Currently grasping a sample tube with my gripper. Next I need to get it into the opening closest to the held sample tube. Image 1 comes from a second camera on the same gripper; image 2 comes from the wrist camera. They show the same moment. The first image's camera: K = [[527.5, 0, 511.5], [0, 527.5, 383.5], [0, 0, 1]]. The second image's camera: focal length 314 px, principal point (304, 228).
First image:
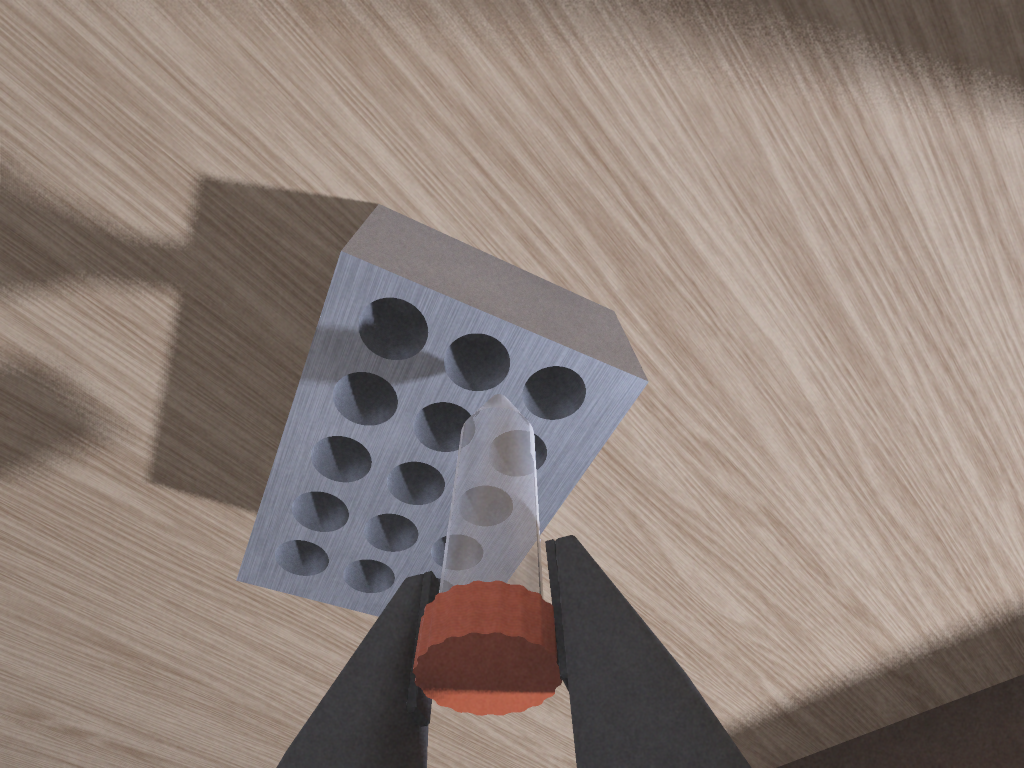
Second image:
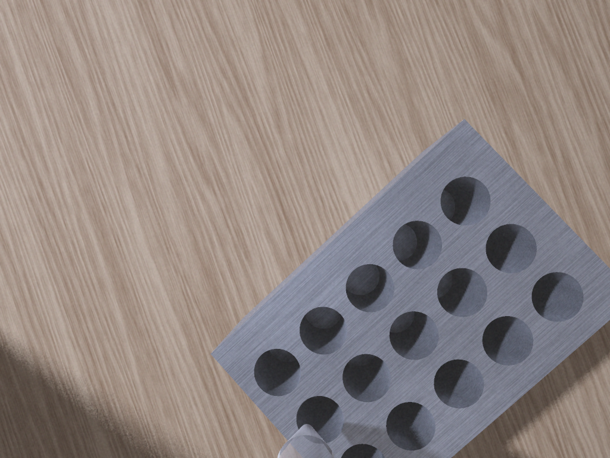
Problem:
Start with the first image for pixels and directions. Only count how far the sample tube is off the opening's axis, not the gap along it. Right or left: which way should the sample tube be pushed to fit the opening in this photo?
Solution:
It should be pushed to the left.
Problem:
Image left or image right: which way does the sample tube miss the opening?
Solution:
Image right
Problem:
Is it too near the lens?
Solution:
No
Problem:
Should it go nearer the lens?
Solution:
Yes
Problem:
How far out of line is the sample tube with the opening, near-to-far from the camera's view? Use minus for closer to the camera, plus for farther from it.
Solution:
+3.2 mm
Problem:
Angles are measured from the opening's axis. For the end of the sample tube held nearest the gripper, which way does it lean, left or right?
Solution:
left
